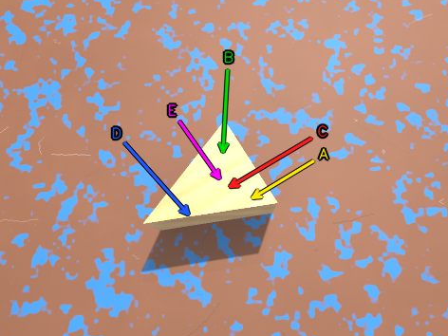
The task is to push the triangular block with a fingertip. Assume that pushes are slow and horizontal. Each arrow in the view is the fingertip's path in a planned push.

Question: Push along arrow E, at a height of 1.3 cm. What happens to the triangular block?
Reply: It slides, and turns clockwise by about 20° (seen from above).
